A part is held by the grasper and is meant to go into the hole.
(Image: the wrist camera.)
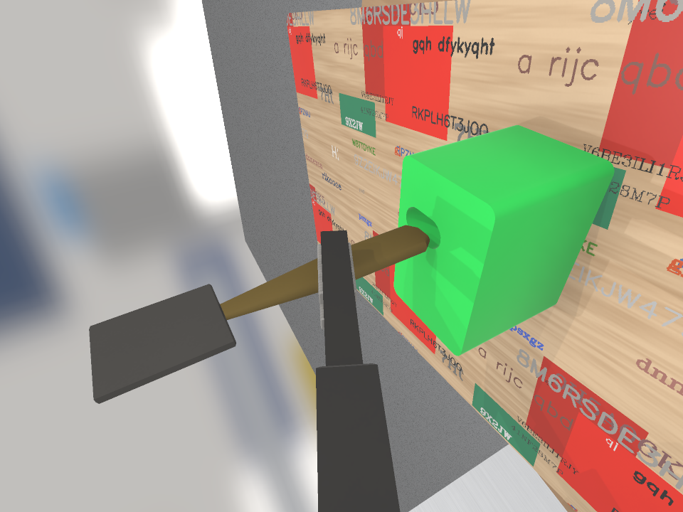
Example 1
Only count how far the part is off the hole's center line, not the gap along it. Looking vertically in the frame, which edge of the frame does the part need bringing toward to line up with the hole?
The top edge
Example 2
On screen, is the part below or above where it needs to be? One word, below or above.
below
